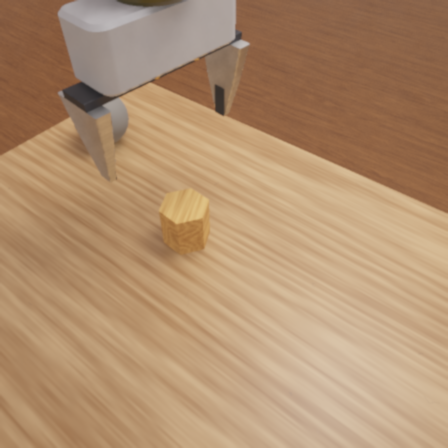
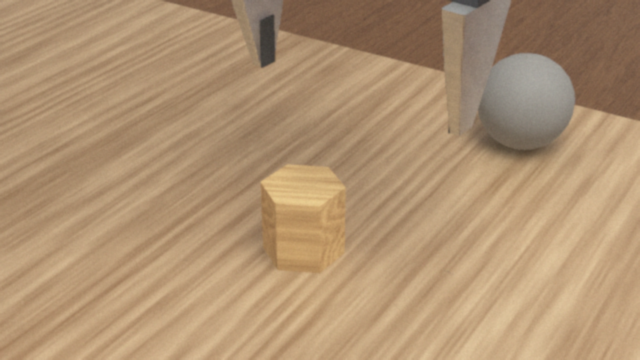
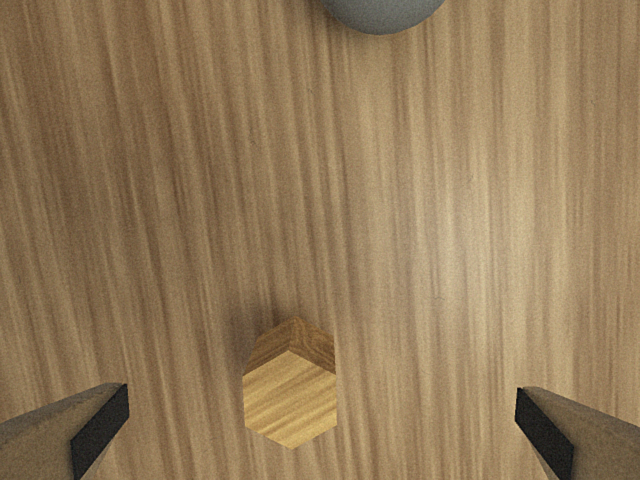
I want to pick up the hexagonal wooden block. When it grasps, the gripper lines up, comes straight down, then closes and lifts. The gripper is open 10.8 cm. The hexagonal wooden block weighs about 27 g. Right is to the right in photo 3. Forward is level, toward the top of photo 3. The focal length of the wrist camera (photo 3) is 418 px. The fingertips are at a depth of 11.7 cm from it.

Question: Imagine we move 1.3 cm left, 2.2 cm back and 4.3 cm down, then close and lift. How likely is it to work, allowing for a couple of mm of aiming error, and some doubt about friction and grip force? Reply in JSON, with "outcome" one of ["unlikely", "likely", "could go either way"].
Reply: {"outcome": "could go either way"}

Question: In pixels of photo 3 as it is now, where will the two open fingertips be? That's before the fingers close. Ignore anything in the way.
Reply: (151, 392) and (428, 395)

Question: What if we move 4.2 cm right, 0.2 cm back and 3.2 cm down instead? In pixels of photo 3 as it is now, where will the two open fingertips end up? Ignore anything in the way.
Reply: (288, 358) and (592, 361)
